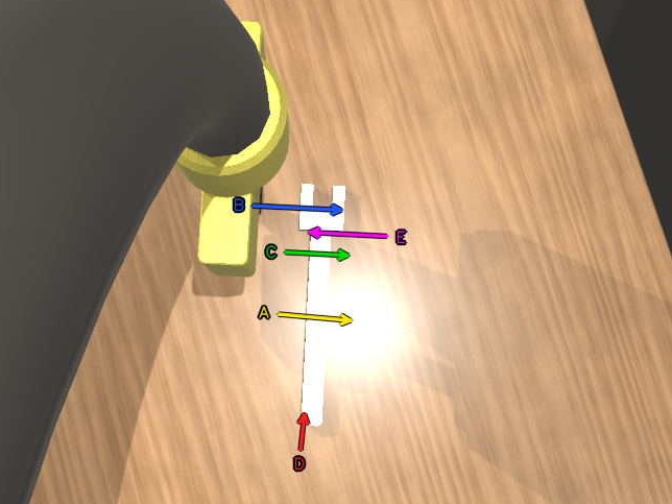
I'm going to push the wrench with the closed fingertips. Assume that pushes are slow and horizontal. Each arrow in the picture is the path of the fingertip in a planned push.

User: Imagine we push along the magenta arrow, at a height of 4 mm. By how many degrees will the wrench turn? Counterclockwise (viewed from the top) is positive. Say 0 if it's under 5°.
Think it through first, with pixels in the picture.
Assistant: The push goes from [386, 236] to [310, 232].
In the picture, it goes mostly left.
The center of mass is at [318, 292].
The push's line passes above the center of mass.
Pushing left, above the center of mass, turns it counterclockwise.
Answer: 17
